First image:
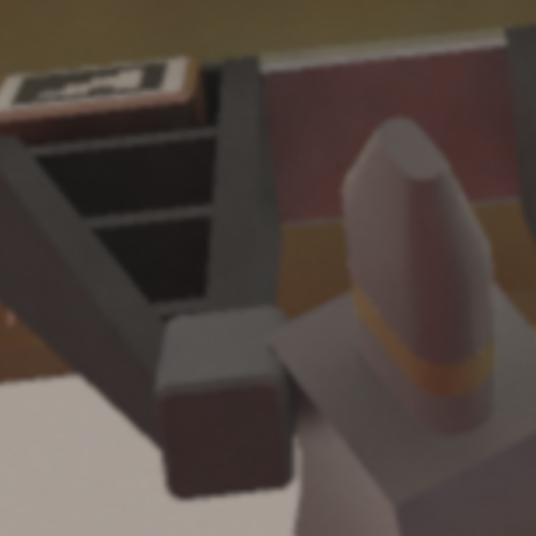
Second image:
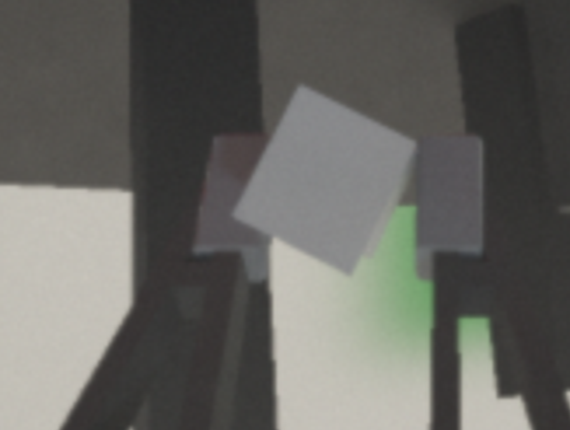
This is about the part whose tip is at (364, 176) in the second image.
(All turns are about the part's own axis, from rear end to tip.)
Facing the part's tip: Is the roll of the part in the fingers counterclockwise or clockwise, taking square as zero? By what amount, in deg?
counterclockwise, 26 deg
